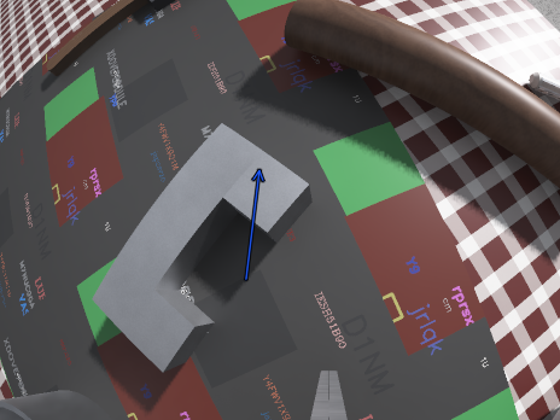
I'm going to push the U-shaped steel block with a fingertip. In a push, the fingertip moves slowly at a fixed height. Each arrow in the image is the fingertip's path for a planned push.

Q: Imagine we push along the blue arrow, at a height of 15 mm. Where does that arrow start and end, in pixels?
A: From (246, 279) to (259, 170)

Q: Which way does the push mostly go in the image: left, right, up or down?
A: up

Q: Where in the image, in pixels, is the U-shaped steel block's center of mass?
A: (191, 242)

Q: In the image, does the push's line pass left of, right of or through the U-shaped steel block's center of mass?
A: Right of it

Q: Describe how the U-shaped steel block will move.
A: It slides, and turns counterclockwise by about 25° (seen from above).
